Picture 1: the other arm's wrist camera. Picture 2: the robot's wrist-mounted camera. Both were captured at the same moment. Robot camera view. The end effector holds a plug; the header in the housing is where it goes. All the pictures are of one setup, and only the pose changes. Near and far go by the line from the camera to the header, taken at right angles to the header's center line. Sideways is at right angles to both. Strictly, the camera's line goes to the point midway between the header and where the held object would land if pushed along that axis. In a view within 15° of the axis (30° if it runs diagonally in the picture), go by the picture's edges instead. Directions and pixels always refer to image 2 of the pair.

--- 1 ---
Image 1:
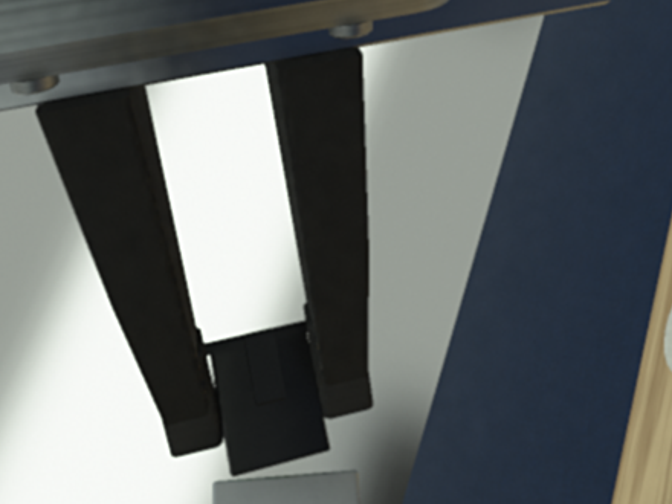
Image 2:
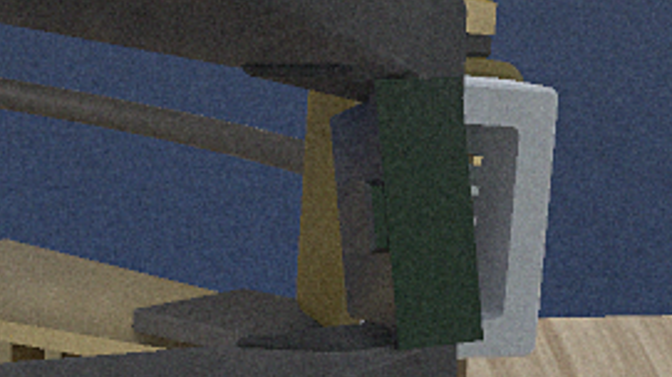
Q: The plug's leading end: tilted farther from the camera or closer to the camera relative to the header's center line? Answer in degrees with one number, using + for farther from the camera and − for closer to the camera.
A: 11.8
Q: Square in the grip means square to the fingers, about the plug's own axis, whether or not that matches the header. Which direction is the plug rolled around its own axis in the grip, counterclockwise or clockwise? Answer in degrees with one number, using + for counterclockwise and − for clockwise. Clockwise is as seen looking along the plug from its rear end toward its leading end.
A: 6.7
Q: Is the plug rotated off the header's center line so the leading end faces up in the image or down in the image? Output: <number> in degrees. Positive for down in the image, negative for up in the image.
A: 5.4
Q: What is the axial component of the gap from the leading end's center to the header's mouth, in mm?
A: 1.8 mm

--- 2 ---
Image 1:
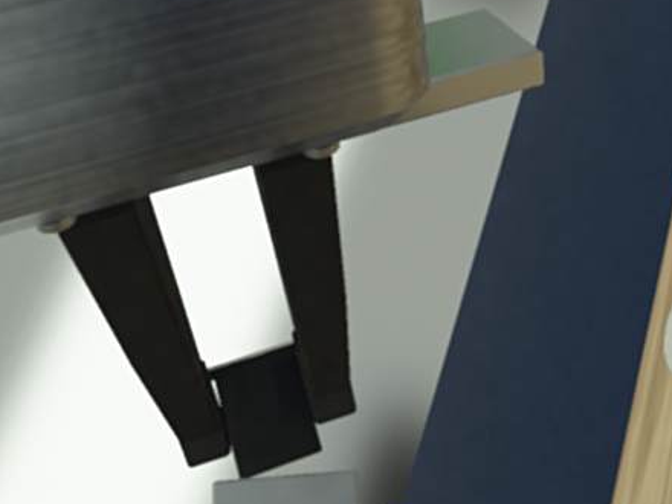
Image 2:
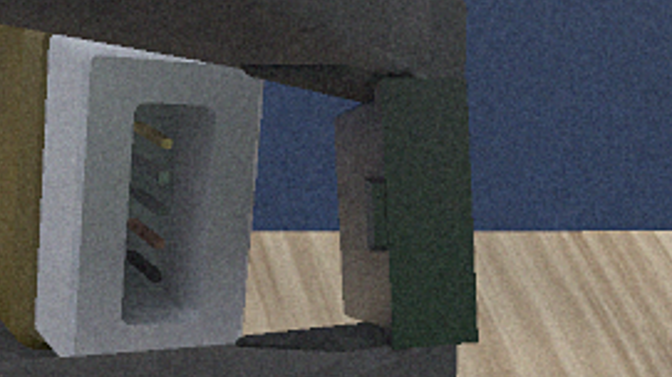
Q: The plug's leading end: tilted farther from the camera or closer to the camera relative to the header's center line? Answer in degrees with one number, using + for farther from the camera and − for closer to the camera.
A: 20.3
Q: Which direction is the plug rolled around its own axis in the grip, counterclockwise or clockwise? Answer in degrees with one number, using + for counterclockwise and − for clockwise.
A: 4.2
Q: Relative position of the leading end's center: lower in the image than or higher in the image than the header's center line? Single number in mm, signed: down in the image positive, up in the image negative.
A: -7.9
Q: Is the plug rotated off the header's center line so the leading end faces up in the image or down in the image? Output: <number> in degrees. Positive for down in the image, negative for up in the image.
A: 4.0
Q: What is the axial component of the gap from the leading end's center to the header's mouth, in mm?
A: 2.5 mm

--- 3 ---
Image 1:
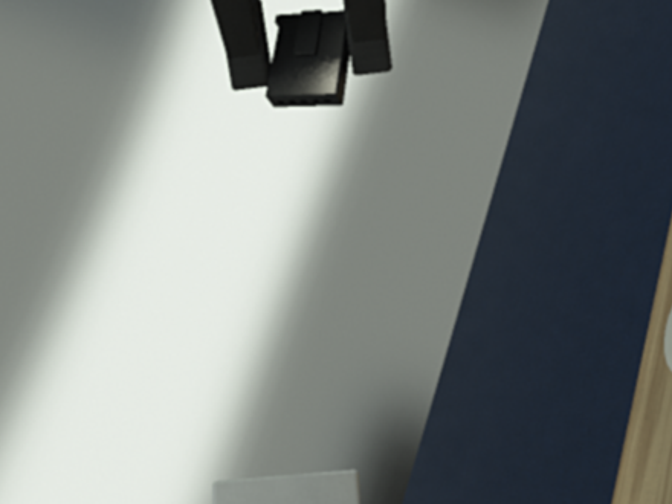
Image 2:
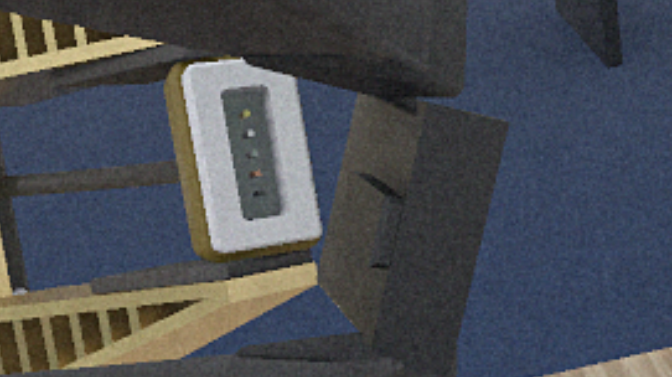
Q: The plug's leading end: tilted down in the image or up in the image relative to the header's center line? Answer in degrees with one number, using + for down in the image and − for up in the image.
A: -10.8
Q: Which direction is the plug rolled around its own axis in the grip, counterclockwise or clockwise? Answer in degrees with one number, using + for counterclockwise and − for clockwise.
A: -8.7
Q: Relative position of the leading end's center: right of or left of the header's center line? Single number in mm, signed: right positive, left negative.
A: 1.0
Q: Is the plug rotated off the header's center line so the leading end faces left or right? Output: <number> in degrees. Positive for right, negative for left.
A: -2.3
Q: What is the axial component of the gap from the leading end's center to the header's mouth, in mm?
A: 68.6 mm

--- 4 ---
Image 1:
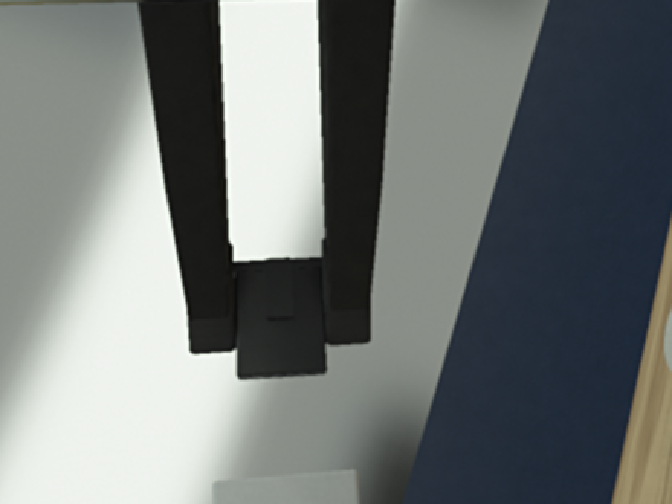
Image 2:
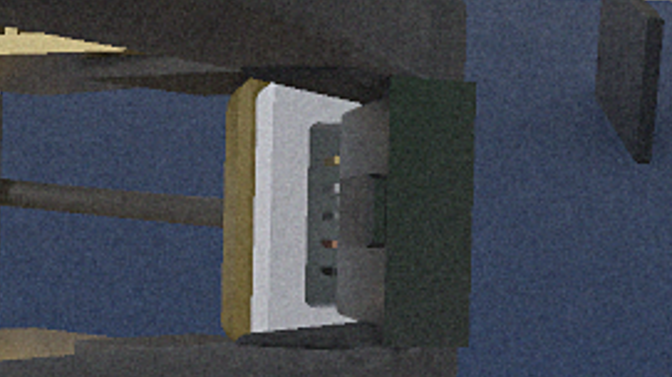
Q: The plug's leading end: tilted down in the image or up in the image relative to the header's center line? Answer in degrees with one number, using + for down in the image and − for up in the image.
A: -0.1
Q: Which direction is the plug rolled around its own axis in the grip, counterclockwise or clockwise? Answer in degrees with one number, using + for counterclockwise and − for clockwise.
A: 0.0
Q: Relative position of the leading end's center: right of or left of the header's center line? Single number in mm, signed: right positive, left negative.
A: -0.3
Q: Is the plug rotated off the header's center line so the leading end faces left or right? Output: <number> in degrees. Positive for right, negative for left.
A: 0.0
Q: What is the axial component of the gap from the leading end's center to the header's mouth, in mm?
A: 15.8 mm
